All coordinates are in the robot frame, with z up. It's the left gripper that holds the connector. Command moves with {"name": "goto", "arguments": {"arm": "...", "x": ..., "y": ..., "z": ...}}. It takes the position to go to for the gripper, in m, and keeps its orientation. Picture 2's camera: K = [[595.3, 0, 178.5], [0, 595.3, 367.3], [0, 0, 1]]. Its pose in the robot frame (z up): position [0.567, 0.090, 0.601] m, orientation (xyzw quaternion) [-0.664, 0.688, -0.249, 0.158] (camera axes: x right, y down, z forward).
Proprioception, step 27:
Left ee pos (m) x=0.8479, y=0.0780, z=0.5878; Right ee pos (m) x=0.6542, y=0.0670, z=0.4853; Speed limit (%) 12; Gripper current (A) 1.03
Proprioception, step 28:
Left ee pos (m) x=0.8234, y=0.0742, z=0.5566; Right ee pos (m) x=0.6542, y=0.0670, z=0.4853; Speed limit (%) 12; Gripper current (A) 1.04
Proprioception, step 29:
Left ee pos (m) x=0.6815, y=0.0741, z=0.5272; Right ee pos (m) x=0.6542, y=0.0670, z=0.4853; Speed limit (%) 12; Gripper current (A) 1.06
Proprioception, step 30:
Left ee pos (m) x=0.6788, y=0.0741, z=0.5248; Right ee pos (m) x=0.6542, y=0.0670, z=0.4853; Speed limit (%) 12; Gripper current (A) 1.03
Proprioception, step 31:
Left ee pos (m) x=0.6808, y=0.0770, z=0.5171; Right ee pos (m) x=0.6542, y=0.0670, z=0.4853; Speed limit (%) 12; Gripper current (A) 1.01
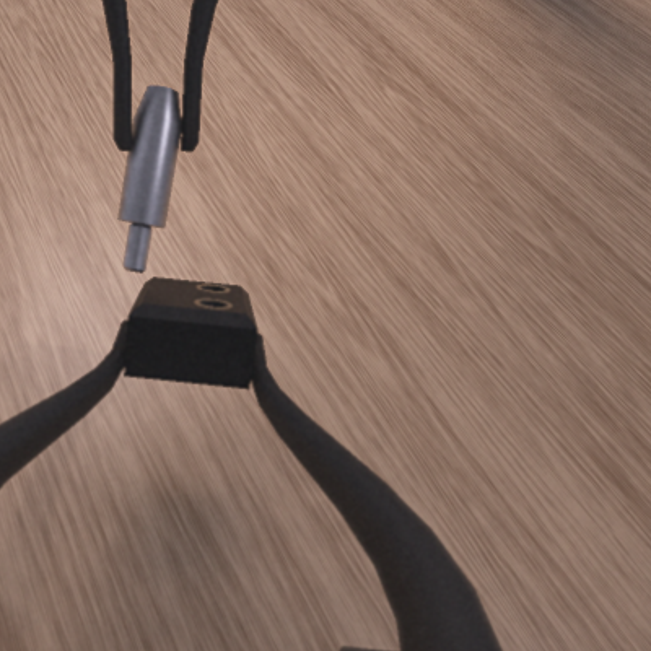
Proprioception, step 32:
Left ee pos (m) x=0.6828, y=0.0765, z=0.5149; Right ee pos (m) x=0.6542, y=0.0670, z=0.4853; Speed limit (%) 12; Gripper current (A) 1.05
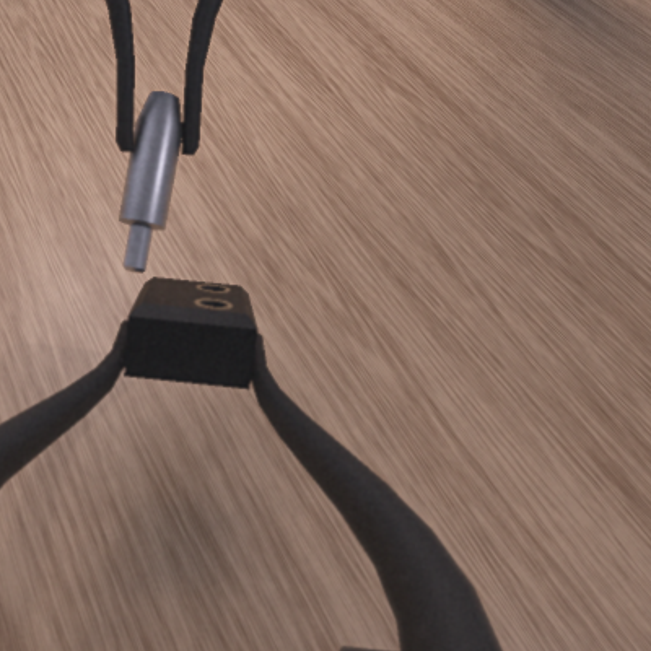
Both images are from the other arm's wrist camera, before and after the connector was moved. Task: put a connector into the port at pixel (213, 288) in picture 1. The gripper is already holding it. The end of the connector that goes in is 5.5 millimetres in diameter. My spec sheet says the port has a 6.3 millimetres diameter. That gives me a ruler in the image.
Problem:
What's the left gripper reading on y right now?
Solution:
0.0765 m
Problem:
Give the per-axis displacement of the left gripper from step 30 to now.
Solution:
x=0.0040, y=0.0024, z=-0.0099
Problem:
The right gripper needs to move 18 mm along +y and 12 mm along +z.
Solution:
{"name": "goto", "arguments": {"arm": "right", "x": 0.6542, "y": 0.0850, "z": 0.4973}}
